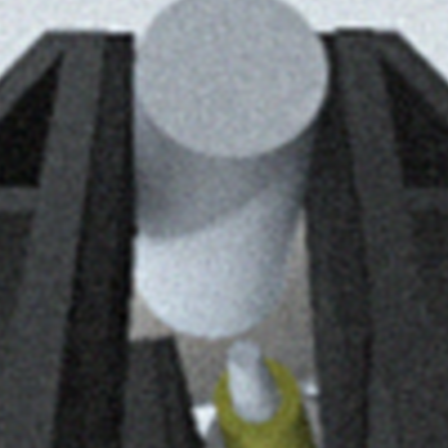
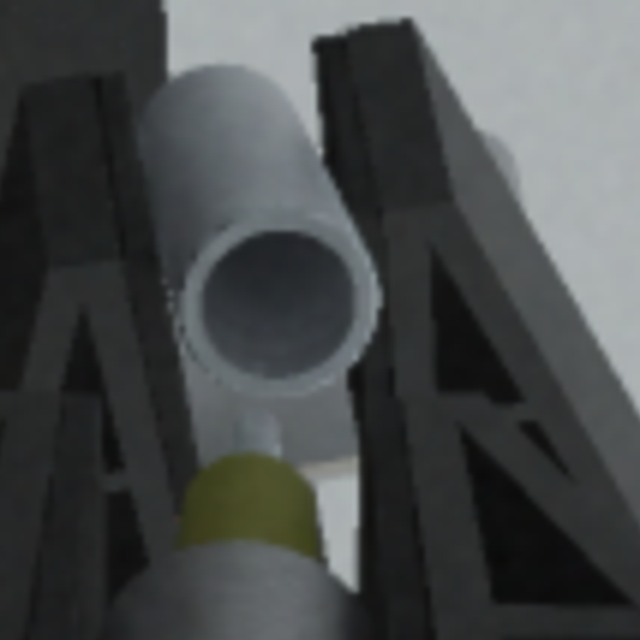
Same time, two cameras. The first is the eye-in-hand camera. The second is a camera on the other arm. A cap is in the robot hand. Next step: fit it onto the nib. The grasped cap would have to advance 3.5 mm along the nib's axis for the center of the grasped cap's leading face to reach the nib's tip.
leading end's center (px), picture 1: [211, 266]
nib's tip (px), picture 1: [243, 354]
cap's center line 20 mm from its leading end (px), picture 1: [221, 162]
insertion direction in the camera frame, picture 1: [0.13, 0.46, 0.88]
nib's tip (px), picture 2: [256, 428]
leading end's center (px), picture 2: [278, 305]
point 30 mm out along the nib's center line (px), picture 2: [271, 238]
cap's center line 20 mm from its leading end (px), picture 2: [241, 205]
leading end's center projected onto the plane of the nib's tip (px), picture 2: [276, 329]
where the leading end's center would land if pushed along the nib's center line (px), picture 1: [217, 283]
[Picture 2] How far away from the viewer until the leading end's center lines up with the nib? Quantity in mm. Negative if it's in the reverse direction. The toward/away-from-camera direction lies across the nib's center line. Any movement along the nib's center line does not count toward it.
6
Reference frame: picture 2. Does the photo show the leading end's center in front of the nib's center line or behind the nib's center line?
in front
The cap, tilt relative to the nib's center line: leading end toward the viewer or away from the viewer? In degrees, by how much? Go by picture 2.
toward, 4 degrees
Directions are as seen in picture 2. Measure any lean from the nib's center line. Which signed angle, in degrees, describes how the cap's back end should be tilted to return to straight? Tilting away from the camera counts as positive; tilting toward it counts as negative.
-4°
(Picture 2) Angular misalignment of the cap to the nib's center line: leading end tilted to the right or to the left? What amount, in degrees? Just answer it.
right, 8 degrees
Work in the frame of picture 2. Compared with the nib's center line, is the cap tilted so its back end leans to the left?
yes
